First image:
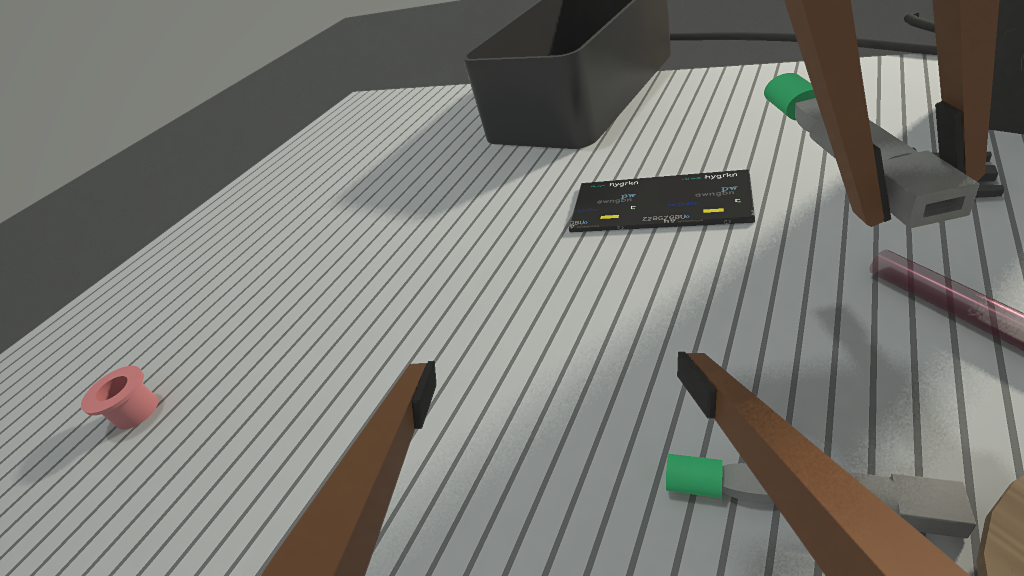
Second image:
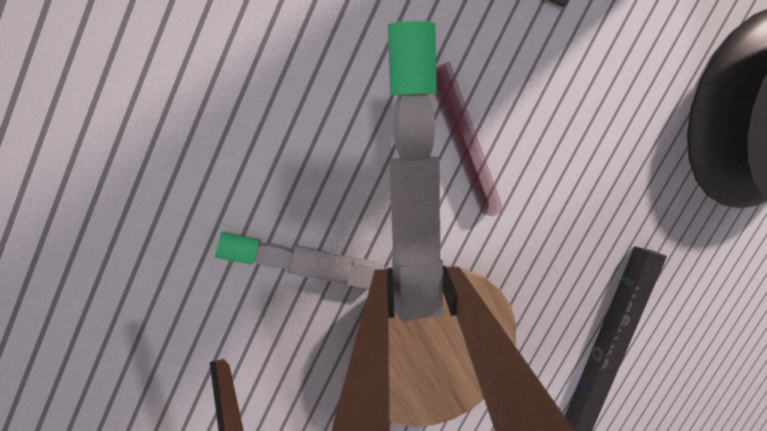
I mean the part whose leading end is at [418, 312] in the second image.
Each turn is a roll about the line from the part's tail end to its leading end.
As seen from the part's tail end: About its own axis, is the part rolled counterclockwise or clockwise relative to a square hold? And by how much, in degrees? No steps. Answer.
16° counterclockwise

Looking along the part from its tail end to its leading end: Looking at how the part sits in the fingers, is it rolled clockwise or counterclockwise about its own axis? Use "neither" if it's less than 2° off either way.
Counterclockwise

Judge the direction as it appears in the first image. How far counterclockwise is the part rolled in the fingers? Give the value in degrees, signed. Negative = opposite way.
-16
